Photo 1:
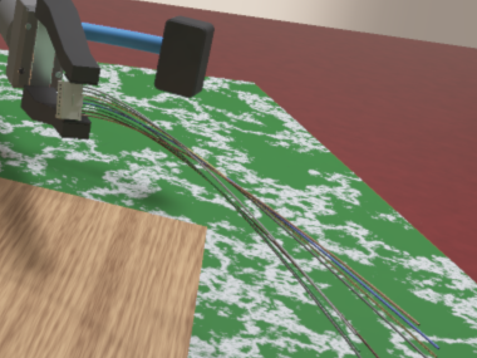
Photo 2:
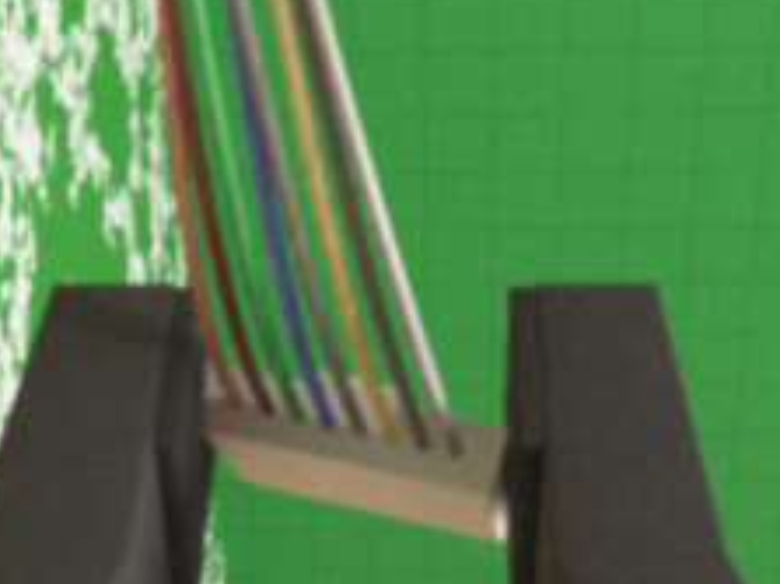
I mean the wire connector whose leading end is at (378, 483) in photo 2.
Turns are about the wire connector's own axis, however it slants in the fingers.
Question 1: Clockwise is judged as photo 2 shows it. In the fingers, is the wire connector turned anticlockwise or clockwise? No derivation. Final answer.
Clockwise
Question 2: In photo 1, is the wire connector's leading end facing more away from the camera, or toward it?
Toward
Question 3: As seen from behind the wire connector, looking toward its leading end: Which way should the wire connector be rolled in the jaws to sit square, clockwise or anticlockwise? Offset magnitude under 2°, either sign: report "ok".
Anticlockwise
